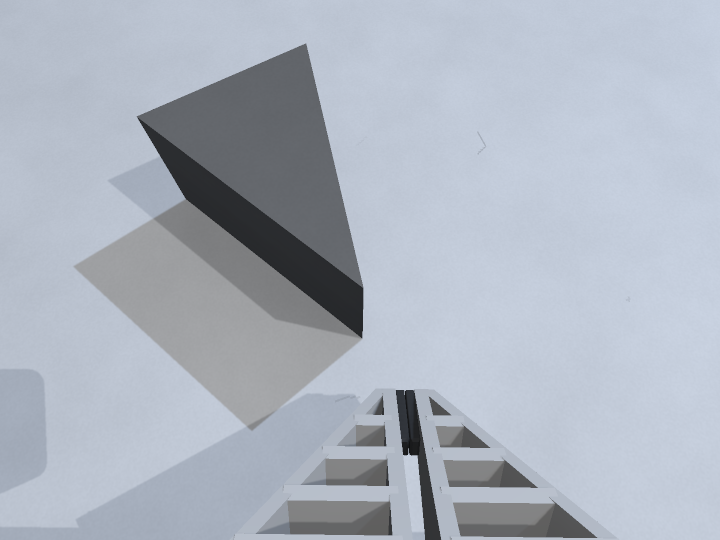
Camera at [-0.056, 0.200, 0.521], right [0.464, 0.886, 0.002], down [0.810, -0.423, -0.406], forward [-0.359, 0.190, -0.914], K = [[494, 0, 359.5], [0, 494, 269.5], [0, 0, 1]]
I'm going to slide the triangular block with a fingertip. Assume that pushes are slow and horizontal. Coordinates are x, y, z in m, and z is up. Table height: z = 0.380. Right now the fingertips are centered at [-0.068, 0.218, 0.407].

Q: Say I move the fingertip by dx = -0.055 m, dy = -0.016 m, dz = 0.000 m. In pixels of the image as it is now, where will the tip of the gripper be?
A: [248, 235]

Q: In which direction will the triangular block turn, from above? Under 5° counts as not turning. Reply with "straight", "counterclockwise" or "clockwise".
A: straight
